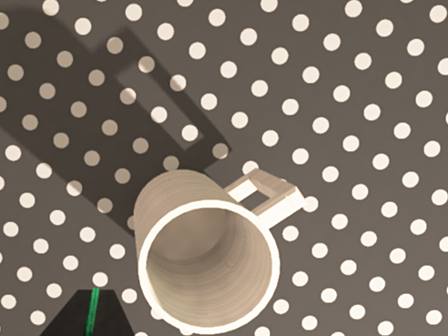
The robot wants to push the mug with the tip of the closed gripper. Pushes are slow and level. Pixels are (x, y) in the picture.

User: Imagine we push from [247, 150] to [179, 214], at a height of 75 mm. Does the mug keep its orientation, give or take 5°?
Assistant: No.
